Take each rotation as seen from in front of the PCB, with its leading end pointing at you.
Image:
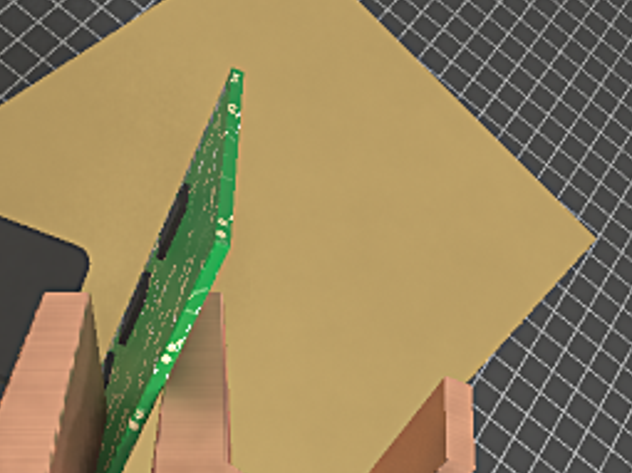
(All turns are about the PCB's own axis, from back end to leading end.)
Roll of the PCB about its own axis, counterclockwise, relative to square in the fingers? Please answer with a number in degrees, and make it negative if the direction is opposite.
24.3
